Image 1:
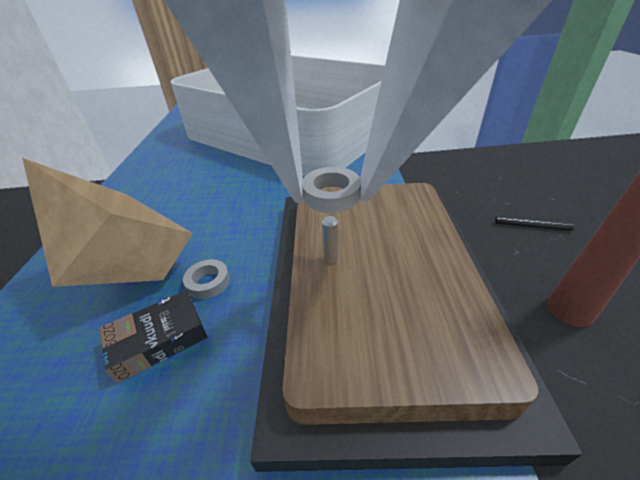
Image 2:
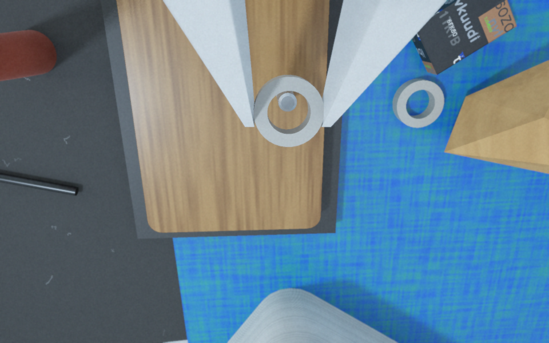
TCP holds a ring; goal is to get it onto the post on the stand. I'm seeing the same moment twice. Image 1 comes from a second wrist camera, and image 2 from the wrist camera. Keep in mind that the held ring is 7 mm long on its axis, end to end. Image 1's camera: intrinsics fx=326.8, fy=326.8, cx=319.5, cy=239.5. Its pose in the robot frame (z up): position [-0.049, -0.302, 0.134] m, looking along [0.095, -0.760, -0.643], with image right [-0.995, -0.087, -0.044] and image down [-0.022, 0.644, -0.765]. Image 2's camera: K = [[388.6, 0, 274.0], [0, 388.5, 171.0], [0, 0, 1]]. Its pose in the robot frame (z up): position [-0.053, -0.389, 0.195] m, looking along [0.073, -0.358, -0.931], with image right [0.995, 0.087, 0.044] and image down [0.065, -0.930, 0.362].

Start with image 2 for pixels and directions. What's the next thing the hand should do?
It's lined up and straight, so guide it straight on.
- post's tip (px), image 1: (329, 219)
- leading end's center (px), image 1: (331, 196)
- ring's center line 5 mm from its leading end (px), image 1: (331, 186)
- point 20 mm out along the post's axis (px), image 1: (328, 179)
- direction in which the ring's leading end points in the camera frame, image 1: [0.05, 0.74, 0.67]
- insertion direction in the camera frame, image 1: [0.04, 0.76, 0.64]
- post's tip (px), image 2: (287, 102)
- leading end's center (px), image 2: (287, 109)
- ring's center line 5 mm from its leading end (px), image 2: (288, 111)
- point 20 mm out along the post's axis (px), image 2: (292, 114)
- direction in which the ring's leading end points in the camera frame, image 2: [-0.05, -0.33, 0.94]
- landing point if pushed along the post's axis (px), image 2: (285, 102)
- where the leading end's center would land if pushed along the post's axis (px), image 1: (332, 219)
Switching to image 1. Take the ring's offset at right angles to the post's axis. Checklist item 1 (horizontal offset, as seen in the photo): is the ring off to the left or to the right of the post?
Right
